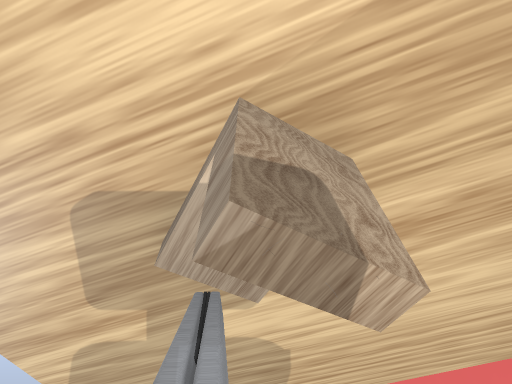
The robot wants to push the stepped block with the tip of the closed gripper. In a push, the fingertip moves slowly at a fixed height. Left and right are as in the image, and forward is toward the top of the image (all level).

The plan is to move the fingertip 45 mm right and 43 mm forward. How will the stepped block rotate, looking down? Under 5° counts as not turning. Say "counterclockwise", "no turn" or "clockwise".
counterclockwise
